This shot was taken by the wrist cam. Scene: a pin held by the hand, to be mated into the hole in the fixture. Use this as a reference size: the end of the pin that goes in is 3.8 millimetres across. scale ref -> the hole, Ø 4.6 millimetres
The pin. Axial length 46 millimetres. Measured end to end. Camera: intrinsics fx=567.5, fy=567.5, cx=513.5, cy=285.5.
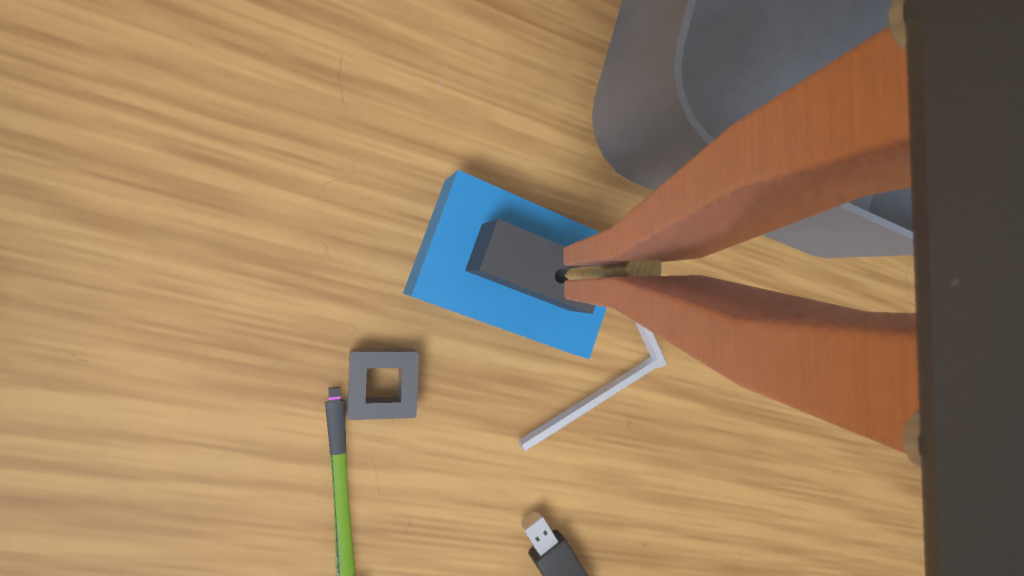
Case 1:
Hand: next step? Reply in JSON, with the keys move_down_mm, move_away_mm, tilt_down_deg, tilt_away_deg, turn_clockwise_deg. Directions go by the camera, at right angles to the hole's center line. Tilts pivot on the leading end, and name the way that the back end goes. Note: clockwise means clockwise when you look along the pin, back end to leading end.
{"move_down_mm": 0.2, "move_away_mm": 0.0, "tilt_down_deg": 2, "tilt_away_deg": 1, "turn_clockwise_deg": 0}
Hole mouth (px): (561, 276)
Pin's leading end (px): (565, 275)
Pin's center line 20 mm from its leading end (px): (594, 272)
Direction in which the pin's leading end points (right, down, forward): [-0.30, 0.02, 0.95]
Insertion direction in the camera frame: [-0.31, -0.02, 0.95]
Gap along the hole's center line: 2.8 mm
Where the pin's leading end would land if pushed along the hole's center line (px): (561, 275)
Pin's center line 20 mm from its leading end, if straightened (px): (595, 275)
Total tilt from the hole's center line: 2.0°
